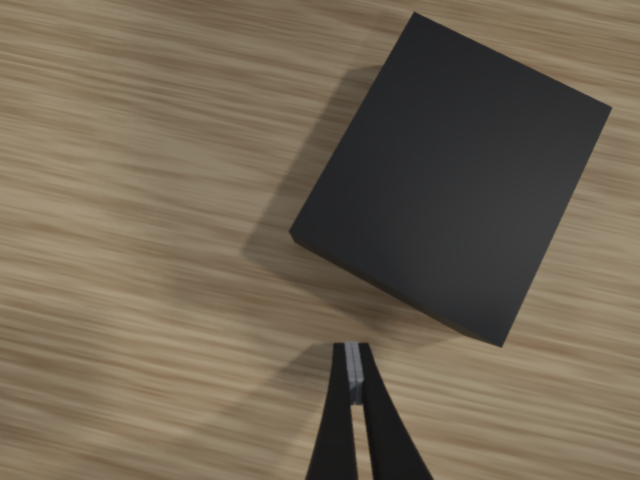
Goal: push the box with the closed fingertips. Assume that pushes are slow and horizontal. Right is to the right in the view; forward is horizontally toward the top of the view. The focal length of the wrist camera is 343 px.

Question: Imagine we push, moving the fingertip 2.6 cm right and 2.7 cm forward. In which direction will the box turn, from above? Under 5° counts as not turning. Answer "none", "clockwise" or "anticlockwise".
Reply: anticlockwise

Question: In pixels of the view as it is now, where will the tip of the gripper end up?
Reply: (426, 269)

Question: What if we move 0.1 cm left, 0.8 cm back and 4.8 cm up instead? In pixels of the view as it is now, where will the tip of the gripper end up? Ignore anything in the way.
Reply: (366, 445)

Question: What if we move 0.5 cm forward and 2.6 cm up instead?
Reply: (359, 351)
